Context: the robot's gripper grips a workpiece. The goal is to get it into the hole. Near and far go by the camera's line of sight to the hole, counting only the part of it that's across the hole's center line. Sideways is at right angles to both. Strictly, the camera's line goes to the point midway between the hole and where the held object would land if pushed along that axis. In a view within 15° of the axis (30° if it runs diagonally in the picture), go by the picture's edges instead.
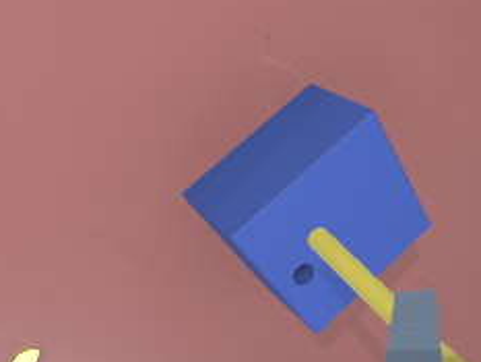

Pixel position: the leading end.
(317, 237)

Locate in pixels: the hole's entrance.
(303, 274)

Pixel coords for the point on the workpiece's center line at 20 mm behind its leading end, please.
(363, 282)

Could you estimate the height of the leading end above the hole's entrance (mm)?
24.5

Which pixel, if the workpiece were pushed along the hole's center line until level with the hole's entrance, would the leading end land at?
(272, 203)

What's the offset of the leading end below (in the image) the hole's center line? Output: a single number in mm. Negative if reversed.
-10.6

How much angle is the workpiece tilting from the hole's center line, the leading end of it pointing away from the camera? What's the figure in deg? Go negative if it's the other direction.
-10

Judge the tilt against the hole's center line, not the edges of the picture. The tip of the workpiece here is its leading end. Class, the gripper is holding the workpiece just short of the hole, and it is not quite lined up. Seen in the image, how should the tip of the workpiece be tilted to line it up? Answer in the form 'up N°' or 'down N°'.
down 6°

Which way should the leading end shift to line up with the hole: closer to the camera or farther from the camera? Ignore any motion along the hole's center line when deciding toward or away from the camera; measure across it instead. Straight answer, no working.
Farther

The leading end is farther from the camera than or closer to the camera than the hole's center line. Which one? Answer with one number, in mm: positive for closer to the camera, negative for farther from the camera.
+24.5
